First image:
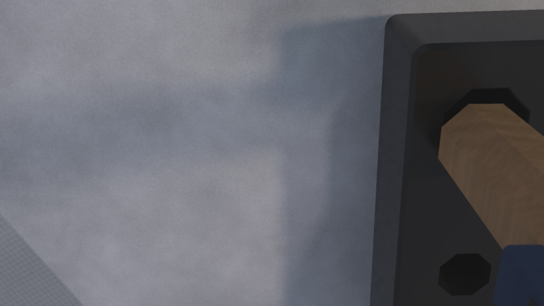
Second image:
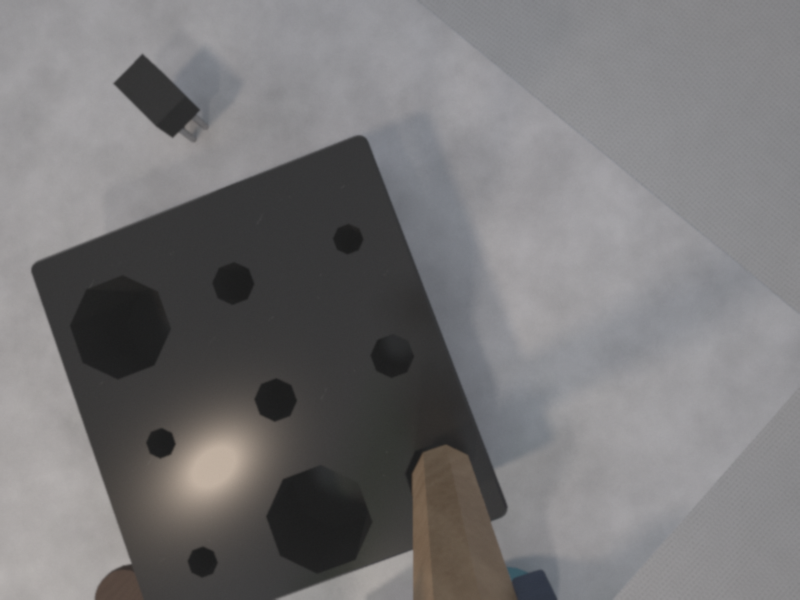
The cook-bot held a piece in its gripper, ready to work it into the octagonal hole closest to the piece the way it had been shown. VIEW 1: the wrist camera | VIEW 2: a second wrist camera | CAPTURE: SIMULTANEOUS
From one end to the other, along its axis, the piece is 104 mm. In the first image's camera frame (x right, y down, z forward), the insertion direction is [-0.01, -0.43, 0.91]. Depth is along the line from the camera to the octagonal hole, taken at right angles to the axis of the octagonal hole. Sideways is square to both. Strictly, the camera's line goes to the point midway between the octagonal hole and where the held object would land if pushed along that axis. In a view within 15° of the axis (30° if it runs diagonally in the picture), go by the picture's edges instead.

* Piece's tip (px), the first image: (480, 142)
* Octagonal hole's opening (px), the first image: (484, 129)
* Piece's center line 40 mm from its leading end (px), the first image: (527, 192)
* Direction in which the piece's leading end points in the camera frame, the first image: [-0.01, -0.39, 0.92]
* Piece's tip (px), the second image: (444, 476)
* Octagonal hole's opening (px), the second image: (437, 475)
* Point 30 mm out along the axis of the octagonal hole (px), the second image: (441, 507)
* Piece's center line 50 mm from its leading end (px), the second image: (456, 546)
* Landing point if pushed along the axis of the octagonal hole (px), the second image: (443, 469)
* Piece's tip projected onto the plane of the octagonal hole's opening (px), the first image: (473, 134)

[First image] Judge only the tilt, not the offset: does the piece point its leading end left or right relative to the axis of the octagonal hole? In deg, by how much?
Left, 2°

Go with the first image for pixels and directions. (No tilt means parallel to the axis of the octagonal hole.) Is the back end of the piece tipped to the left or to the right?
right

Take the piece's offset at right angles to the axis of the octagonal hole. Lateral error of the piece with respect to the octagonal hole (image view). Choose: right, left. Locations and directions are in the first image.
Left

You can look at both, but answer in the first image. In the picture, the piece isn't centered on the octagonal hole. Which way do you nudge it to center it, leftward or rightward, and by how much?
Rightward, 4 mm

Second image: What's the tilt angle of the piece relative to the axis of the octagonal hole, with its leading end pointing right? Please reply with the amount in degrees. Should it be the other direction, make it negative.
0
